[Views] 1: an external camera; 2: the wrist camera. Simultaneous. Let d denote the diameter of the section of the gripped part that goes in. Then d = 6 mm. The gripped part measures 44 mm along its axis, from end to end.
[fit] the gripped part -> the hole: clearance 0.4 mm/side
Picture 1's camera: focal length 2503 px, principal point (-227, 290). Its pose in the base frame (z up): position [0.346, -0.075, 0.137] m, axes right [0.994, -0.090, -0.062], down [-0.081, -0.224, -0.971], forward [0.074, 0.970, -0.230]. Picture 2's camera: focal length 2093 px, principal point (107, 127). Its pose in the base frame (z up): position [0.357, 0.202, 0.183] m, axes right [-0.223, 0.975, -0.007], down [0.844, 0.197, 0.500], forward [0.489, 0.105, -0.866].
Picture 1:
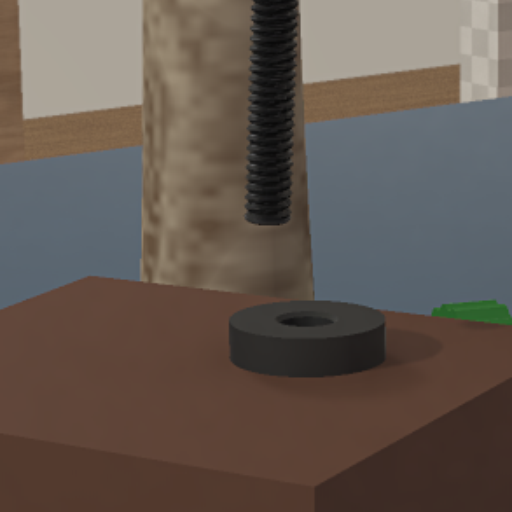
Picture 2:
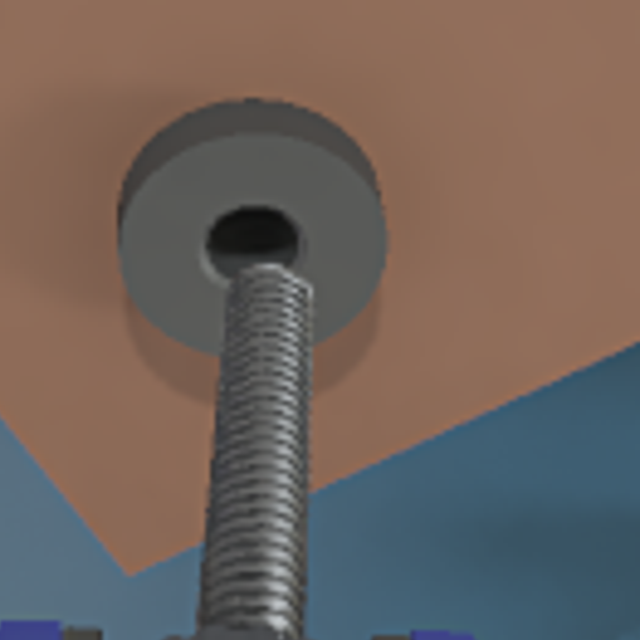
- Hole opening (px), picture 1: (306, 318)
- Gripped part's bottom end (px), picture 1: (267, 219)
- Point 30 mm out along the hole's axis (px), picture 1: (303, 87)
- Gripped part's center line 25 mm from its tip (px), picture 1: (274, 25)
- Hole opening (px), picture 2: (252, 250)
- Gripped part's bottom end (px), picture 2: (270, 297)
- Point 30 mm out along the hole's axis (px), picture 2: (279, 523)
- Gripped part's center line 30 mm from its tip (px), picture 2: (251, 615)
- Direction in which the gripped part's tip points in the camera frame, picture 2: [0.10, -0.50, 0.86]
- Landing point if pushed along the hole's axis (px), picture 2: (258, 189)
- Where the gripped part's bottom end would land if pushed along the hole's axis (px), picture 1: (269, 323)

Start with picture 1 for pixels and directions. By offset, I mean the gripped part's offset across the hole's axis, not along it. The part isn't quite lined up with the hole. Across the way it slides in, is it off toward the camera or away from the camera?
toward

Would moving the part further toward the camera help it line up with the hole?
No

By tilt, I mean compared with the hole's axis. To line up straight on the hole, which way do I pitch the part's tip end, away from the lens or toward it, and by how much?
Toward the lens, 5°

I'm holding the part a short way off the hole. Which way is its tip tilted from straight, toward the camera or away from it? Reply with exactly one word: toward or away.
away

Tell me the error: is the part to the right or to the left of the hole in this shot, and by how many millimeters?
To the left, 4.7 millimeters

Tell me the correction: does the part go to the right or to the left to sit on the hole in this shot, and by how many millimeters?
To the right, 4.7 millimeters

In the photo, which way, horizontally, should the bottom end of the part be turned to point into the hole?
Right

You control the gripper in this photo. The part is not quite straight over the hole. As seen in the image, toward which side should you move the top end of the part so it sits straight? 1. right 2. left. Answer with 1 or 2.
2
